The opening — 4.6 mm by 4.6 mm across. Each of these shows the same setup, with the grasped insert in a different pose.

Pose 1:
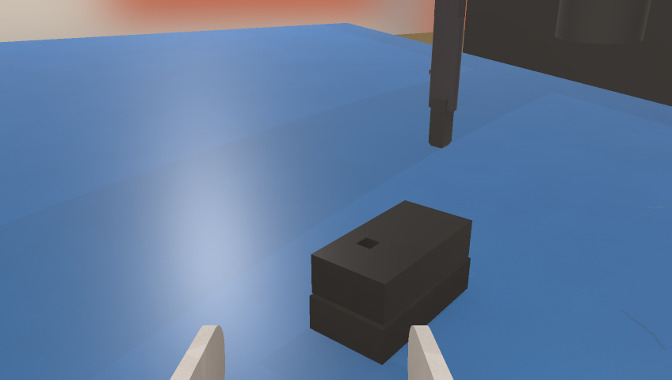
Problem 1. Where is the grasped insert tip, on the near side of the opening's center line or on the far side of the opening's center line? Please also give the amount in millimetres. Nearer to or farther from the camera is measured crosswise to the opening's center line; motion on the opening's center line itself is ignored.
far side, 7 mm

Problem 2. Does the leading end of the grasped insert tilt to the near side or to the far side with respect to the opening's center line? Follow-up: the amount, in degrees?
far side, 1.9 degrees

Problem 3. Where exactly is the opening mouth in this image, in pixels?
(368, 242)

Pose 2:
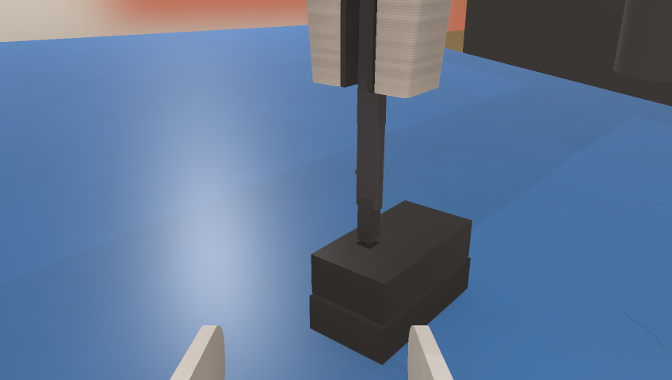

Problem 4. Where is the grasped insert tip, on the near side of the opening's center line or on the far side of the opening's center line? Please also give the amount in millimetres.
0 mm

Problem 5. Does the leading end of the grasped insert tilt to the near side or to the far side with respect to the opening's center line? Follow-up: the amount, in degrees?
0.0 degrees

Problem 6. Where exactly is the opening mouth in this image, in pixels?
(368, 242)
